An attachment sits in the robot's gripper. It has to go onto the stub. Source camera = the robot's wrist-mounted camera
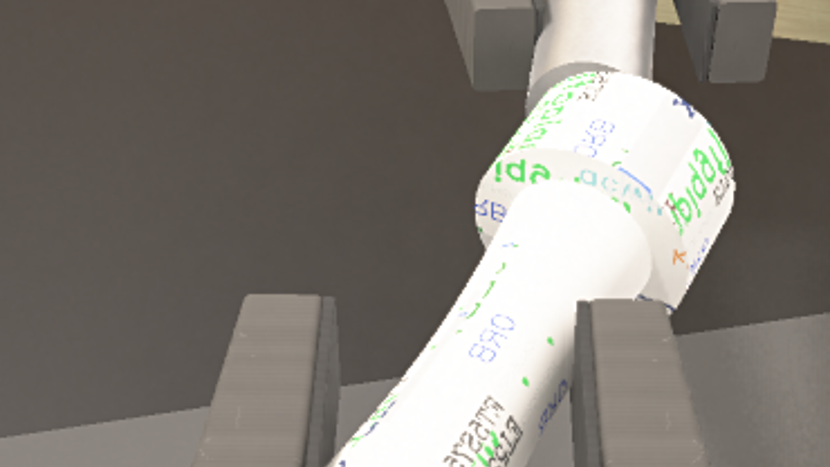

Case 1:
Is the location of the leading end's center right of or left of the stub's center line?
Right

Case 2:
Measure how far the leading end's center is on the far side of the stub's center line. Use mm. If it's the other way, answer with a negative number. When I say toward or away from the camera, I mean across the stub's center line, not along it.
-2.6

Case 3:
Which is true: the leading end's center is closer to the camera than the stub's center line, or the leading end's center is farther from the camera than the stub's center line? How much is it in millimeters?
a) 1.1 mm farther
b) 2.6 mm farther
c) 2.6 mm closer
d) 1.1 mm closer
c

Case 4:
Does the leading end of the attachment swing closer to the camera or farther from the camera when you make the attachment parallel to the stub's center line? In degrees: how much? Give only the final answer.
Farther, 1.4°

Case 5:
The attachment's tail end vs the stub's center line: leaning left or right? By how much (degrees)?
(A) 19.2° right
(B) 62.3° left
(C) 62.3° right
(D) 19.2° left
D

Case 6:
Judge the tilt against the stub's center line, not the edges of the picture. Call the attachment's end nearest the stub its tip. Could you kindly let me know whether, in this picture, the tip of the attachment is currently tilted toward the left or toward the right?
The tip is tilted toward the right.
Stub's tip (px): (586, 112)
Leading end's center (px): (631, 163)
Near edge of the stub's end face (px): (591, 62)
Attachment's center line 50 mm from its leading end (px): (451, 440)
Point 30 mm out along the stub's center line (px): (568, 264)

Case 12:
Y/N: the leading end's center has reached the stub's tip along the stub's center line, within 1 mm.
No
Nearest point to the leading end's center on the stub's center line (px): (579, 174)
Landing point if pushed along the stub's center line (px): (636, 102)
